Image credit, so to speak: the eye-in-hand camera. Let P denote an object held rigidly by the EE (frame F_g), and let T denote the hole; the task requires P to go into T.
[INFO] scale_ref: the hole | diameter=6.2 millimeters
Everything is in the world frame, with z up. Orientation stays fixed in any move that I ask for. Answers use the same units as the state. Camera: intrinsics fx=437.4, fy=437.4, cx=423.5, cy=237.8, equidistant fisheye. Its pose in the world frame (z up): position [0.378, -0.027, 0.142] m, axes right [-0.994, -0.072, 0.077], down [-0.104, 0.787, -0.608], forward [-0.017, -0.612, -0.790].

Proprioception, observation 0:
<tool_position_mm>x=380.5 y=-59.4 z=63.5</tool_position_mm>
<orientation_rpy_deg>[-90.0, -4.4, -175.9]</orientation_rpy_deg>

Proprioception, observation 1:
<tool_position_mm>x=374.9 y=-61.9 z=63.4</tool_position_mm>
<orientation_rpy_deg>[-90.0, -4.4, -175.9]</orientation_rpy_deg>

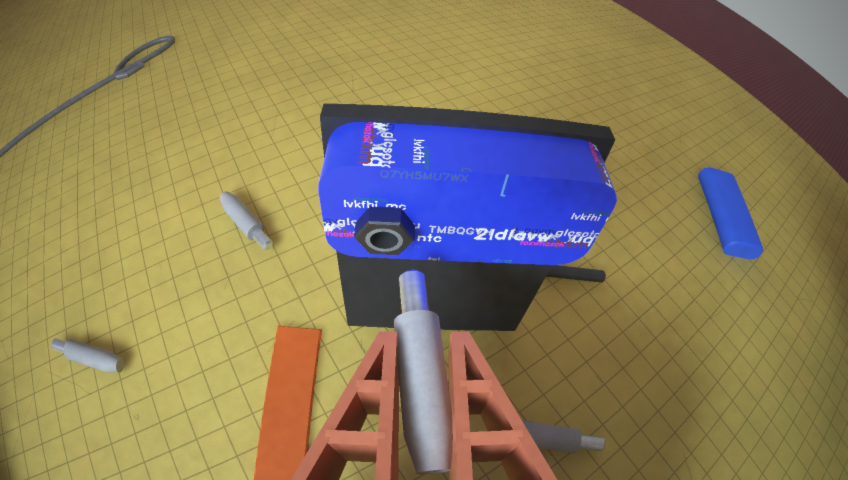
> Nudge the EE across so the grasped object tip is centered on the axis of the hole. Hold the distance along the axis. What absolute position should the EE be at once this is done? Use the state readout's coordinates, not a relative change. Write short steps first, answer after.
Now at x=374.9 y=-61.9 z=63.4
Move by x=6.2 y=0.4 z=3.5
x: 374.9 + 6.2 = 381.1
y: -61.9 + 0.4 = -61.5
z: 63.4 + 3.5 = 66.9
Final answer: x=381.1 y=-61.5 z=66.9

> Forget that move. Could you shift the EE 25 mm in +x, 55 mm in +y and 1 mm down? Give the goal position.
x=399.9 y=-6.9 z=62.4
